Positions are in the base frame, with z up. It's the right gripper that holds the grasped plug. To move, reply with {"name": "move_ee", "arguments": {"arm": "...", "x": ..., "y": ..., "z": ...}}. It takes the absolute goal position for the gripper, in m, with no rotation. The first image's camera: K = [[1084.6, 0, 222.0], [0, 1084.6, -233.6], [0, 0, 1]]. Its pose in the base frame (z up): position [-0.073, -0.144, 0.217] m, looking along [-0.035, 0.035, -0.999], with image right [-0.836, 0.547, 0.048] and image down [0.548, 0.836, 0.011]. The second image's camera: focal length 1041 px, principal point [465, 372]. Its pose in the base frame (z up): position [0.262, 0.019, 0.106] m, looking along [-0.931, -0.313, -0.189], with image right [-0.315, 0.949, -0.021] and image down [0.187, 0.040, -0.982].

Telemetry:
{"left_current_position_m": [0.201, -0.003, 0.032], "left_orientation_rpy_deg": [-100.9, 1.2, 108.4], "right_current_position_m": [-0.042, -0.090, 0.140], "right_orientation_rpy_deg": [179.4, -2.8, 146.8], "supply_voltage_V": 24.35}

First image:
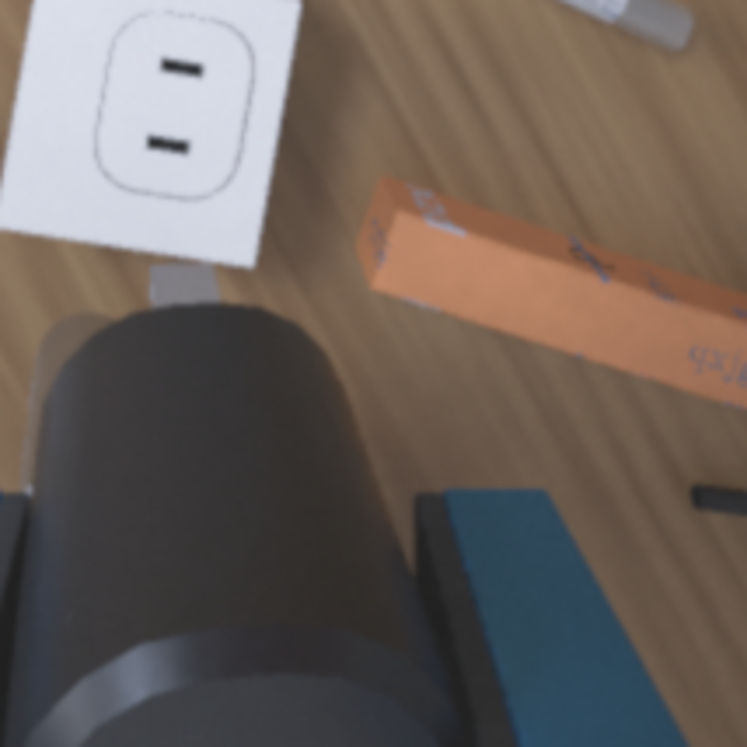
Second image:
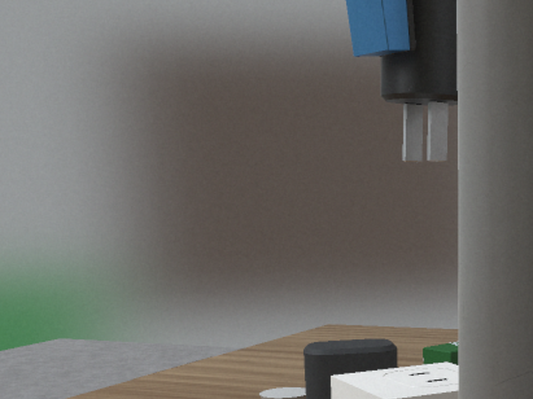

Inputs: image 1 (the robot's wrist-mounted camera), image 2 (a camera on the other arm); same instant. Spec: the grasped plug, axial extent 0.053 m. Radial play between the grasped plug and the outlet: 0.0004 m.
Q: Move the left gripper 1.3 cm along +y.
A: {"name": "move_ee", "arguments": {"arm": "left", "x": 0.201, "y": 0.010, "z": 0.032}}
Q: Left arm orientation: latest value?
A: [-100.9, 1.2, 108.4]
